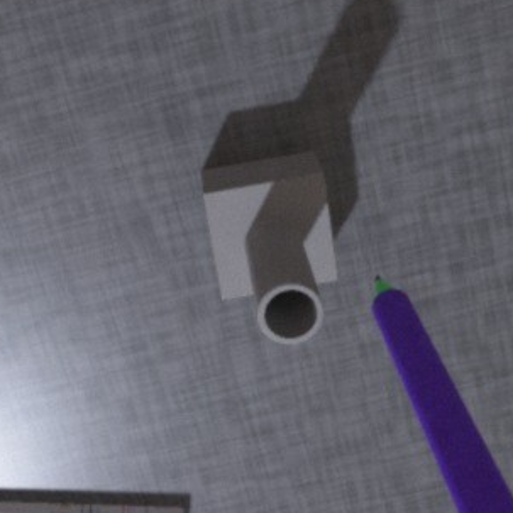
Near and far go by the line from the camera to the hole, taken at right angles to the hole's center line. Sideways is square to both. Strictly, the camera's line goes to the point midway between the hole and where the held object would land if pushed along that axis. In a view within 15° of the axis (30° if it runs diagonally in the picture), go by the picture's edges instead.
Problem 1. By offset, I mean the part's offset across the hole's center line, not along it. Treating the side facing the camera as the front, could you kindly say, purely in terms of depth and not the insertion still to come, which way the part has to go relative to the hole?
Toward the back

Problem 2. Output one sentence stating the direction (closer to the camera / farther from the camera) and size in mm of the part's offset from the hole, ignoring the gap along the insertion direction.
The part is 4.1 mm closer to the camera.

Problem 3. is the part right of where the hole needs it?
yes

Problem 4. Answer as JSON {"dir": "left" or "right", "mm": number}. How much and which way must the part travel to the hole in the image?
{"dir": "left", "mm": 21.1}
